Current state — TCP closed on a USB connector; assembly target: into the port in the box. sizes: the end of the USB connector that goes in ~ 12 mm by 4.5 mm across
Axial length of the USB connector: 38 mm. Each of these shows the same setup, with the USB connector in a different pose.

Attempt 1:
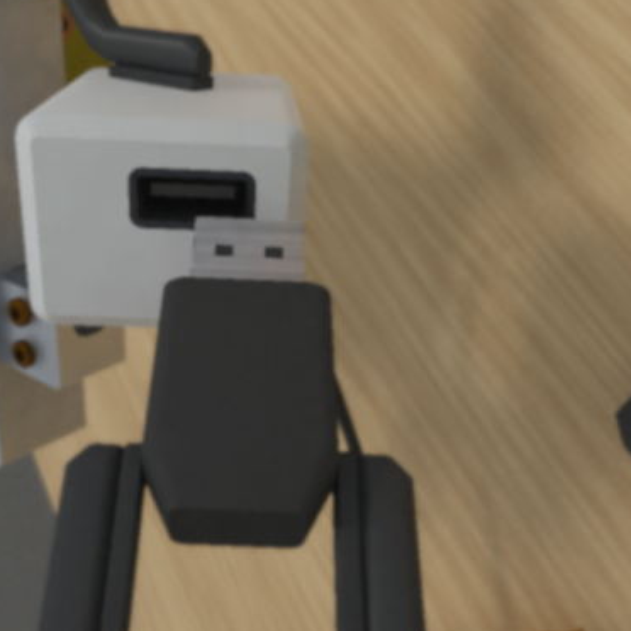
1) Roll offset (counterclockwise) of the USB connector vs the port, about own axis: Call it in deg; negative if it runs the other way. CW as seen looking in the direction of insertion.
0

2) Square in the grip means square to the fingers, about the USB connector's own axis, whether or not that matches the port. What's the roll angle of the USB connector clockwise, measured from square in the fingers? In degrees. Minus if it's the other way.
0

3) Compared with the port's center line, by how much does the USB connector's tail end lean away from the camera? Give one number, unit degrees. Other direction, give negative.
22

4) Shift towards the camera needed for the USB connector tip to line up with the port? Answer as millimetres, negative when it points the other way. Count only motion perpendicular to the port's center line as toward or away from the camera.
2

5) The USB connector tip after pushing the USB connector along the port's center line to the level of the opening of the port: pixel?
[249, 224]

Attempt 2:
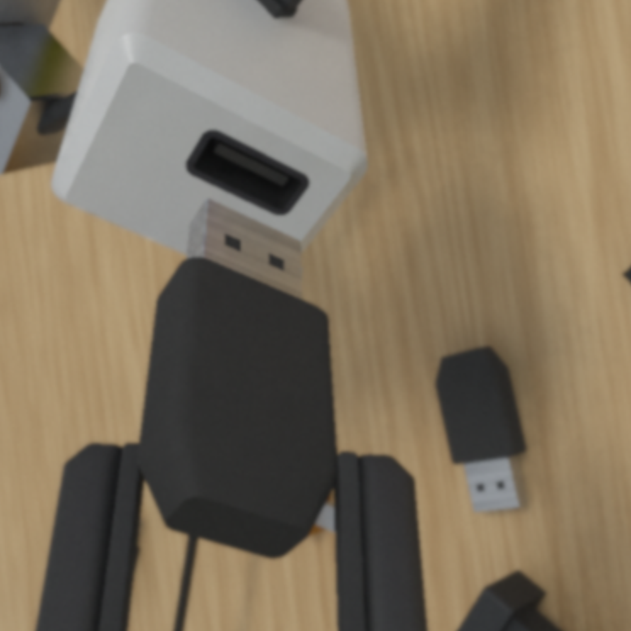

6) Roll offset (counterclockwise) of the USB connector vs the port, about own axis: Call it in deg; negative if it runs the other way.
0

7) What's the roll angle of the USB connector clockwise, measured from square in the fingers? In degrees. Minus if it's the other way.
27

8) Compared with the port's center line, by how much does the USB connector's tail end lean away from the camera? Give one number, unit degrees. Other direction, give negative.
0

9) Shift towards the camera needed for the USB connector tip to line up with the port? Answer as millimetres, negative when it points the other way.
0

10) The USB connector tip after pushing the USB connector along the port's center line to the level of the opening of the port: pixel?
[247, 174]

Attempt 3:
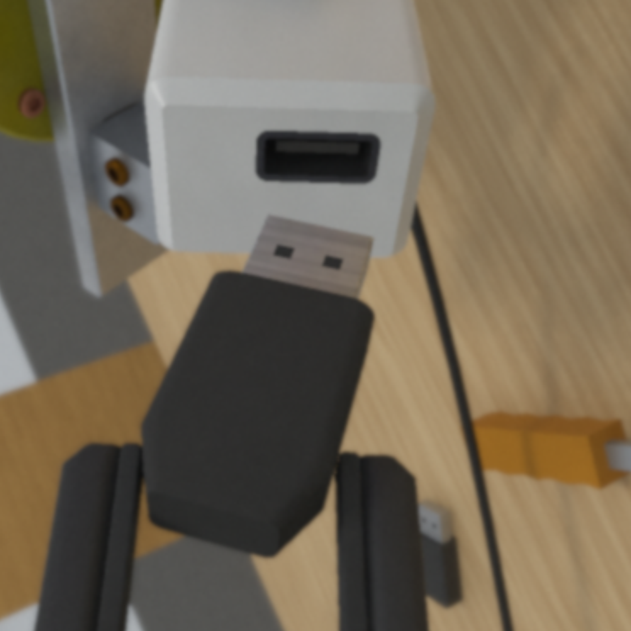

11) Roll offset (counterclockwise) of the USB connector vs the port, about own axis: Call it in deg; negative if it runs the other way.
-1

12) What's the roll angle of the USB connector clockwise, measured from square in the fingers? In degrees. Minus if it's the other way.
0

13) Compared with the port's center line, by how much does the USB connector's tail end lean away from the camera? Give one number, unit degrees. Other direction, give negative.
-2

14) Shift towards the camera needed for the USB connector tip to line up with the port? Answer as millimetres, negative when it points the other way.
2

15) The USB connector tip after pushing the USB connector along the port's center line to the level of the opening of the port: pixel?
[316, 175]

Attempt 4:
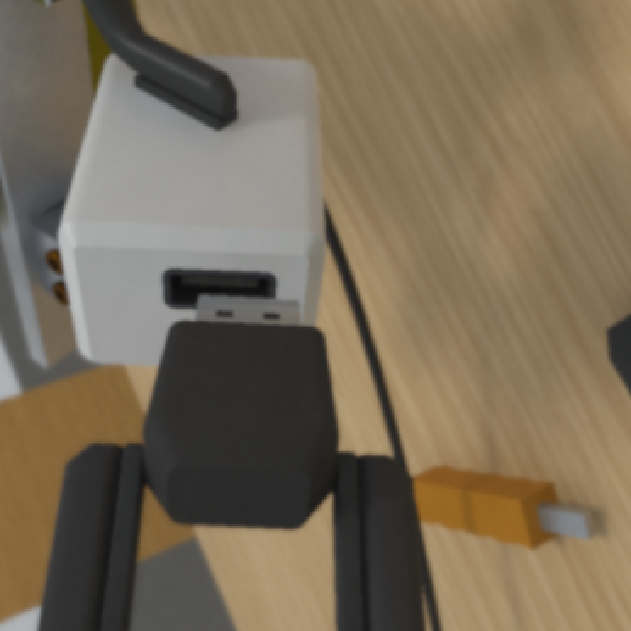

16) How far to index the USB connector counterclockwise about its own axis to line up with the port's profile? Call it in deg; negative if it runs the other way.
0

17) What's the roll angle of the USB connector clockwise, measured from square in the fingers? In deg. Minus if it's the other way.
0

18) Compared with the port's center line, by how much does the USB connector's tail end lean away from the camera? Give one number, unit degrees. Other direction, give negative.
-21

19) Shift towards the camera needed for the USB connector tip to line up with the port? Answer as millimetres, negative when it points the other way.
-2

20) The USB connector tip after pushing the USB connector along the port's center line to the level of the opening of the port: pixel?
[249, 280]
